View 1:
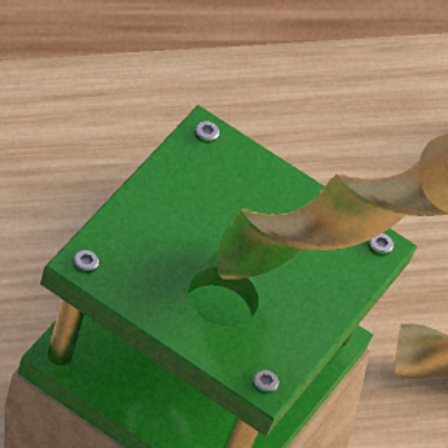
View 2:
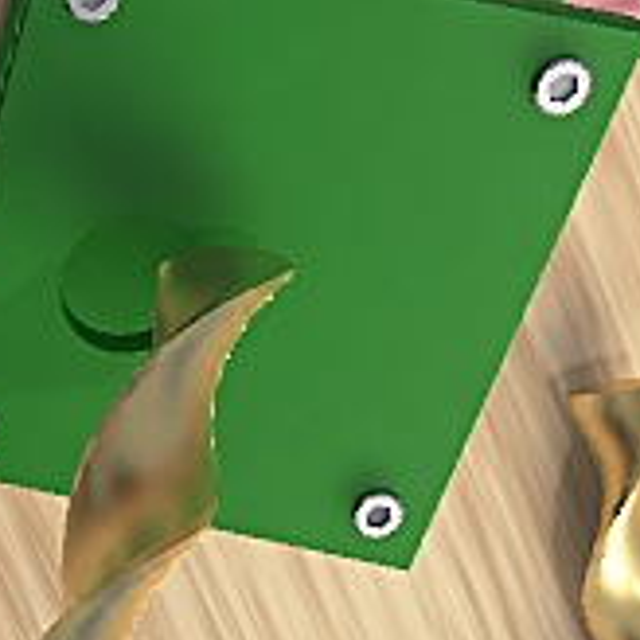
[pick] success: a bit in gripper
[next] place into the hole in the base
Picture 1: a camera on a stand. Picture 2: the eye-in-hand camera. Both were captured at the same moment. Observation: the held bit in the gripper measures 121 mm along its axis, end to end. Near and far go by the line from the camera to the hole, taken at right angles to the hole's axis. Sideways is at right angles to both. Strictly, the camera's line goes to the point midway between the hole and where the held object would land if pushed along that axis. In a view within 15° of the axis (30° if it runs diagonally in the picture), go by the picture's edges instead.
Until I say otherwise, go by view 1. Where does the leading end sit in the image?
(232, 248)
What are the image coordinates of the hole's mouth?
(223, 296)
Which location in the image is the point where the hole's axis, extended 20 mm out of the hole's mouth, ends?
(248, 230)
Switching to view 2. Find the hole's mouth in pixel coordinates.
(131, 284)
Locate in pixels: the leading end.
(225, 270)
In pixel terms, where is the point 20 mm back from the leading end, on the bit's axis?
(169, 427)
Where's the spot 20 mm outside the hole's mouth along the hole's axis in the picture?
(140, 351)
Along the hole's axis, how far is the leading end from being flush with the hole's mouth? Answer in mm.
3.9 mm
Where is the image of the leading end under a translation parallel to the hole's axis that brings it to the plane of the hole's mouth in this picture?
(221, 259)
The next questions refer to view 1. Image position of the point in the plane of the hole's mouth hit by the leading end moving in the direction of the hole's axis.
(227, 260)
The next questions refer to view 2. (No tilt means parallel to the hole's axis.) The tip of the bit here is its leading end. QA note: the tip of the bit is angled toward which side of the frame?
Right
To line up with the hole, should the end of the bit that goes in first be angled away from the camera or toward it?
away
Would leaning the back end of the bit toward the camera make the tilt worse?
No
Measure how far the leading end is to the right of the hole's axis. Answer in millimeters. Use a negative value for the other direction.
8.4
